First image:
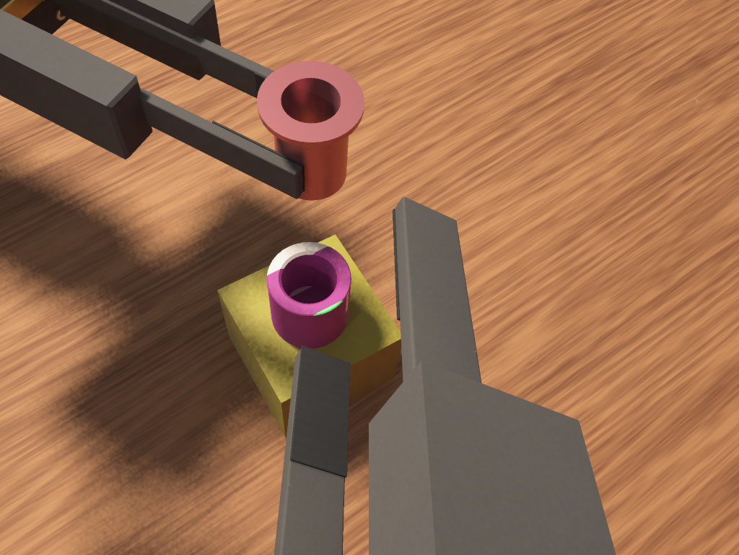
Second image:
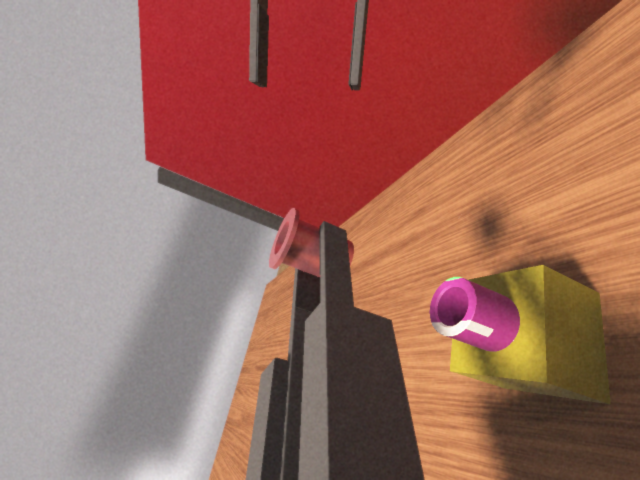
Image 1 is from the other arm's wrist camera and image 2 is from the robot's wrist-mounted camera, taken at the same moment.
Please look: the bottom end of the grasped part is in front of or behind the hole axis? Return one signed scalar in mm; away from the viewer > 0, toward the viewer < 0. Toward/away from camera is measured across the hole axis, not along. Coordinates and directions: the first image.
-0.3
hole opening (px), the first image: [309, 277]
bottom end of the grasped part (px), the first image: [311, 171]
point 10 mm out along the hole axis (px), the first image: [309, 264]
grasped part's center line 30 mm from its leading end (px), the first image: [311, 105]
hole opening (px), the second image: [450, 305]
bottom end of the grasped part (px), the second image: [342, 261]
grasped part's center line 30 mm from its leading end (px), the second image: [285, 239]
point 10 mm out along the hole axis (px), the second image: [436, 299]
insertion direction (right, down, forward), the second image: [0.88, 0.36, 0.30]
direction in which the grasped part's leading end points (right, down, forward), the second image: [0.88, 0.36, 0.30]
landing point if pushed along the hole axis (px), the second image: [449, 304]
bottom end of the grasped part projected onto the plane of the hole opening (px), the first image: [312, 278]
